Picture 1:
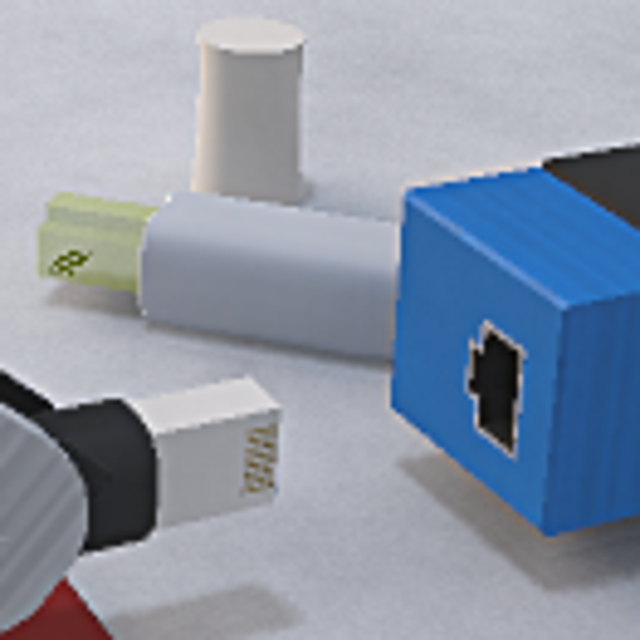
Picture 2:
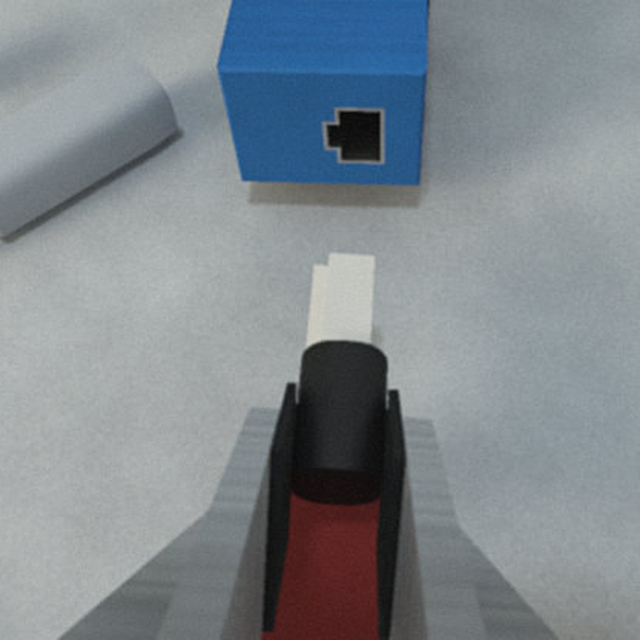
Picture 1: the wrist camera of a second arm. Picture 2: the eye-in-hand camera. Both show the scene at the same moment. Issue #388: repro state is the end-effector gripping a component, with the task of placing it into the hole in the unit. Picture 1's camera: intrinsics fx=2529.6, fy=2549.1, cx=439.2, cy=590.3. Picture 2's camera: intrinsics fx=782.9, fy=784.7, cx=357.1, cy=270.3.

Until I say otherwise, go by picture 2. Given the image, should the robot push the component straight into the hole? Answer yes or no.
No. Turn the component 4 degrees counterclockwise, as seen from its tail end. Then guide it straight in.
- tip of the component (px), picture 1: x=264, y=439
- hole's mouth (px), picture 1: x=499, y=389
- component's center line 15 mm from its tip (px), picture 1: x=133, y=468
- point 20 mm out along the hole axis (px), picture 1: x=341, y=424
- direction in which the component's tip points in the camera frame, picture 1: [0.85, -0.22, 0.48]
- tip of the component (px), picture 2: x=350, y=275
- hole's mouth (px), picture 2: x=360, y=136
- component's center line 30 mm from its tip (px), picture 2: x=337, y=466
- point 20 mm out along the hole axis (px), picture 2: x=353, y=227
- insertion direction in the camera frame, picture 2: [0.05, -0.82, 0.57]
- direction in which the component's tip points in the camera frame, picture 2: [0.05, -0.82, 0.57]
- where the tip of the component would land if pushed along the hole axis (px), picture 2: x=360, y=135
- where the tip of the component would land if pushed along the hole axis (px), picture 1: x=499, y=387
